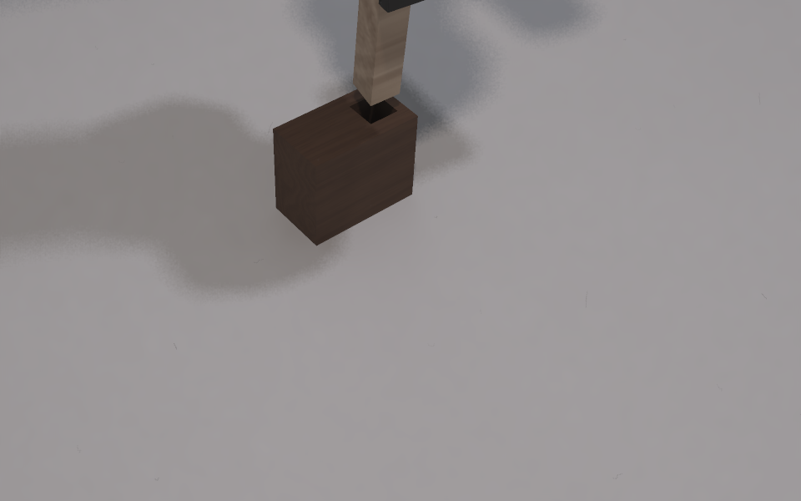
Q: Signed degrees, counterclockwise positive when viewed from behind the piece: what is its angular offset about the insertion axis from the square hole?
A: -6

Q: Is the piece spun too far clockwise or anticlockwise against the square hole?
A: clockwise

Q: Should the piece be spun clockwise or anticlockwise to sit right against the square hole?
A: anticlockwise

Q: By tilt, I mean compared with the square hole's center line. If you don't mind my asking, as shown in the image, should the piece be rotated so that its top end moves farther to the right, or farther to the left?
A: Its top end should move 2° farther to the left.

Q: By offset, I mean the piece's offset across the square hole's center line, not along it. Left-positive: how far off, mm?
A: -0.8 mm

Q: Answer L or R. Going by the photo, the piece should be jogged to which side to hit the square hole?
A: L

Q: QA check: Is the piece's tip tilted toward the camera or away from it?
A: The tip is tilted 11° away from the camera.

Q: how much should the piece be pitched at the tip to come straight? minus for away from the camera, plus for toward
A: +11°

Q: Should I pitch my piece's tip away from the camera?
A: No.
